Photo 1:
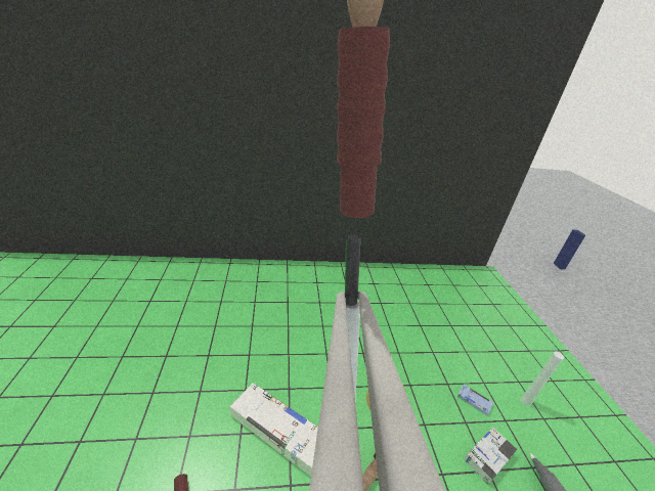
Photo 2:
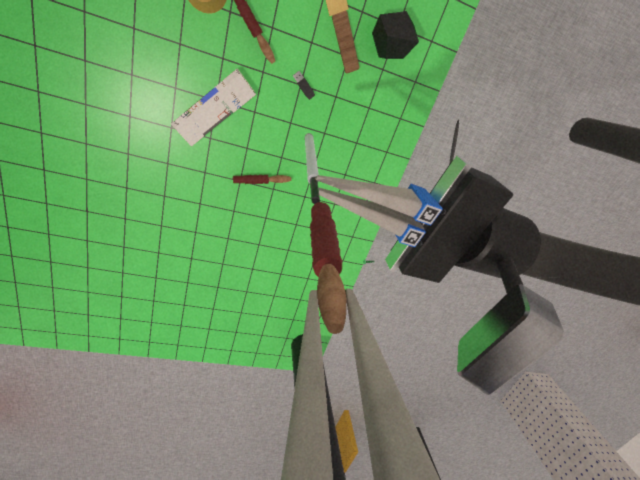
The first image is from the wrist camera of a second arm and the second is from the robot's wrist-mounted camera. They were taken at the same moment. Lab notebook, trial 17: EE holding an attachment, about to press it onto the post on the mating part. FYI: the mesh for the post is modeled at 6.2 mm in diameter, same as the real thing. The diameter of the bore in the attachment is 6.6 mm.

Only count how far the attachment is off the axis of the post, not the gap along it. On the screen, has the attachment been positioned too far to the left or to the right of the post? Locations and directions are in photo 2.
It has been positioned too far to the right.
